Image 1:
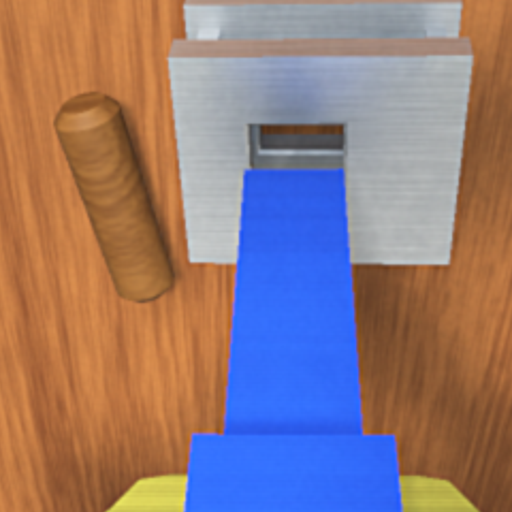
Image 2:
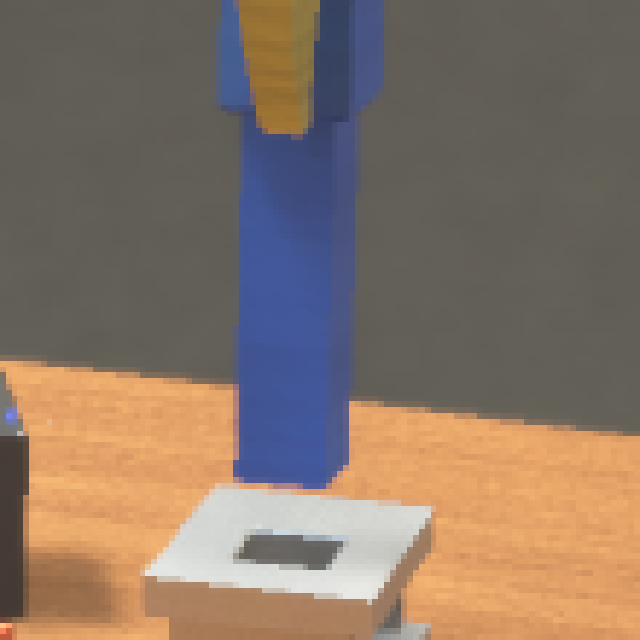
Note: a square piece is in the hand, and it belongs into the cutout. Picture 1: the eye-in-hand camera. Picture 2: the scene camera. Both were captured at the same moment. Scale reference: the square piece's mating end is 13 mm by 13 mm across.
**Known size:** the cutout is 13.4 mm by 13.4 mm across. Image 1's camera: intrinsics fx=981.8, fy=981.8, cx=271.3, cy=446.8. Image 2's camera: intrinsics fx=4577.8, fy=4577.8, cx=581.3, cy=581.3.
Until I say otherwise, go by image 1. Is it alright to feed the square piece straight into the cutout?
No. Swing the square piece's rear end 2.2° left, pivoting on its tip. Then guide it straight in.
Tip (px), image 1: (293, 213)
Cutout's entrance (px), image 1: (296, 170)
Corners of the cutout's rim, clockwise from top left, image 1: (247, 126), (344, 126), (342, 211), (252, 211)
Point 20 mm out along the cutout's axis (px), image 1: (290, 249)
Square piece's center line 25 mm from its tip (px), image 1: (293, 326)
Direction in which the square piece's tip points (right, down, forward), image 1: [0.02, -0.70, 0.71]
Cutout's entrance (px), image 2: (288, 548)
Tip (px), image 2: (291, 472)
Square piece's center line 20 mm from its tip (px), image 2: (295, 333)
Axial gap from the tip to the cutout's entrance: 11.3 mm
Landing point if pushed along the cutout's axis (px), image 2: (289, 548)
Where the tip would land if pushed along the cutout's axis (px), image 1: (296, 170)
